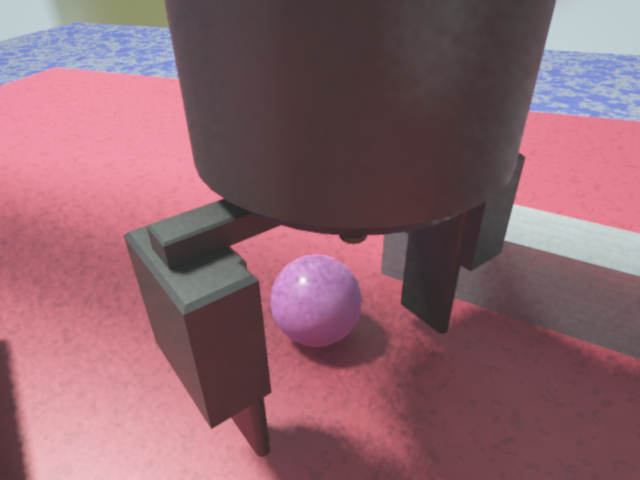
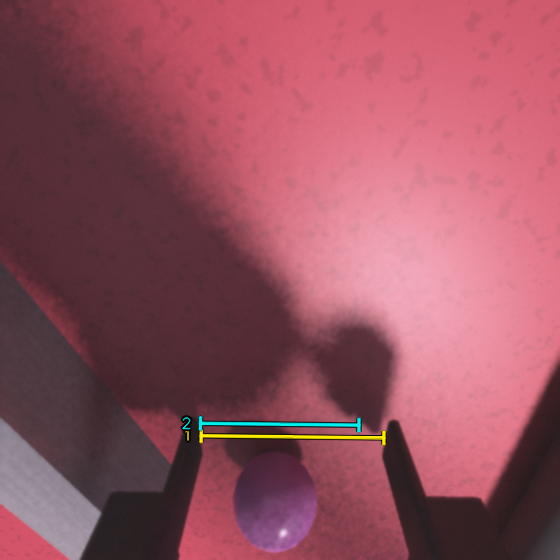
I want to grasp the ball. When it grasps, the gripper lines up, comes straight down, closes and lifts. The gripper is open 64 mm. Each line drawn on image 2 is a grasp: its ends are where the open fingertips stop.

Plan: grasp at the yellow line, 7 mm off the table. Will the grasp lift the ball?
No.

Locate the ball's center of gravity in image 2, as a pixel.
(274, 498)
